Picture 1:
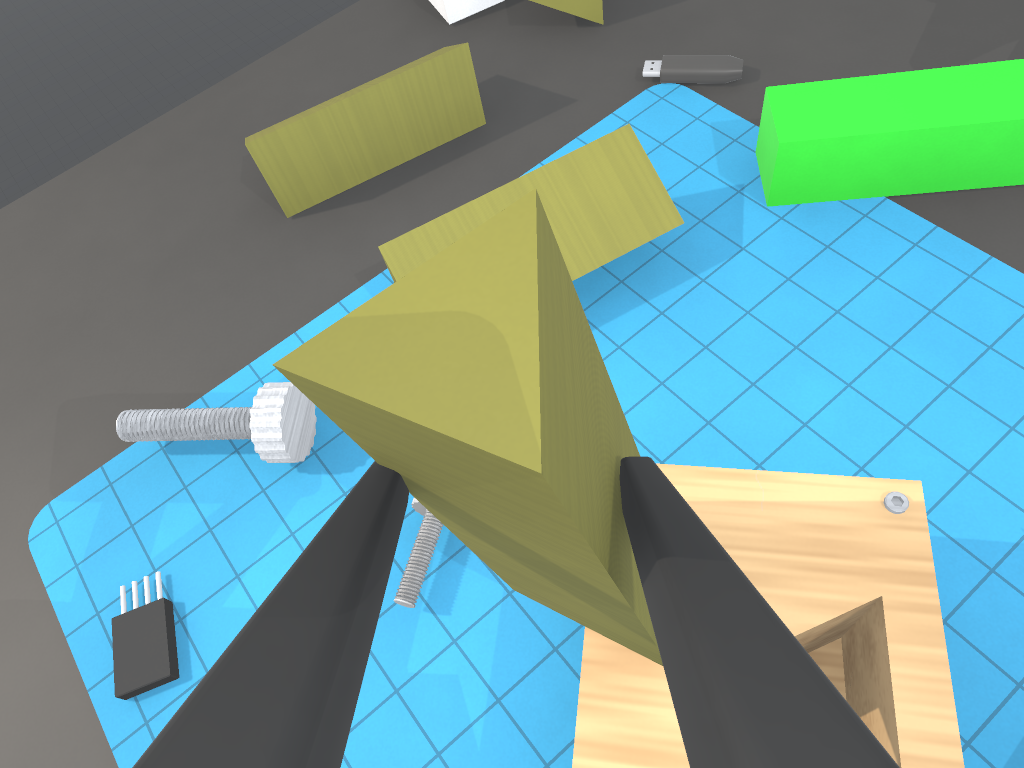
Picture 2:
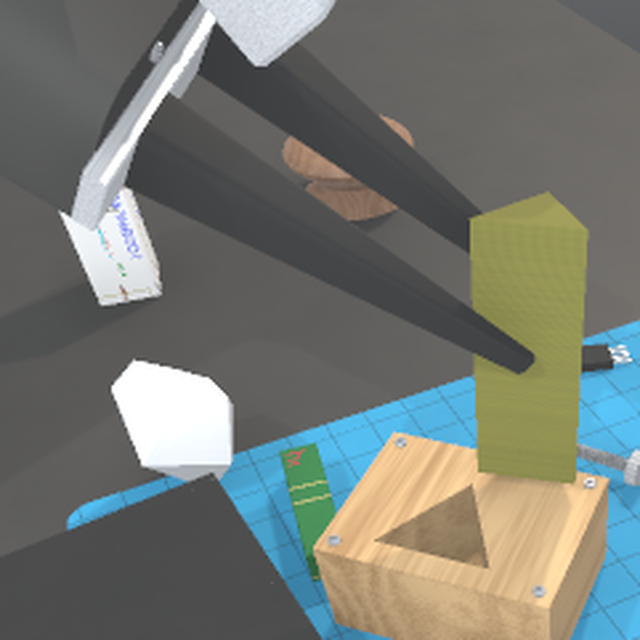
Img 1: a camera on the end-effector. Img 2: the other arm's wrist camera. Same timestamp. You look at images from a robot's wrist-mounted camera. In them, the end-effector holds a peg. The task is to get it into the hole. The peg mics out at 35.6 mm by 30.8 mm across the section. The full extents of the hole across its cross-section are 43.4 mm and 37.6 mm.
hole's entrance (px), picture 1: [820, 708]
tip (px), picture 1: [611, 580]
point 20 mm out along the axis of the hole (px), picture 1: [845, 689]
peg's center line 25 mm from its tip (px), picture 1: [582, 537]
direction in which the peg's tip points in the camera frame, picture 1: [0.31, 0.51, 0.80]
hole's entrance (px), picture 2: [445, 530]
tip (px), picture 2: [532, 463]
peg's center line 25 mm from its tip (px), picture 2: [532, 400]
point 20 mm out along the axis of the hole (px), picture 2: [438, 486]
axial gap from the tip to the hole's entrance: 3.5 mm
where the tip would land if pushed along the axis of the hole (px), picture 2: [532, 470]
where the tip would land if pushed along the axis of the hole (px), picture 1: [612, 585]

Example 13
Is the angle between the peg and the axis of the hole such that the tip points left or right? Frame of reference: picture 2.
left

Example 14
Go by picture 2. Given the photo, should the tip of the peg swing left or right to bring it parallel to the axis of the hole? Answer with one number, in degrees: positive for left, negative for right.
-3.4

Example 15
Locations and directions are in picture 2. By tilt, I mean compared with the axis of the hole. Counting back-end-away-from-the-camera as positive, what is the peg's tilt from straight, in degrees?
8.7 degrees

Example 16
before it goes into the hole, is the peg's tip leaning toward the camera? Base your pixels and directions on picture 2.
yes

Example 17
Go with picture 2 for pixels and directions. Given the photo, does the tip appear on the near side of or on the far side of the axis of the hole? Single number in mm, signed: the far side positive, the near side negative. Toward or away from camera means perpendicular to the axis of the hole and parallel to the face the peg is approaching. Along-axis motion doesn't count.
27.0

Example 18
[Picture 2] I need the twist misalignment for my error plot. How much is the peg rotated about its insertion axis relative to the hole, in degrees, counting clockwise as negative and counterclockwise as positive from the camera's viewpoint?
8.3°
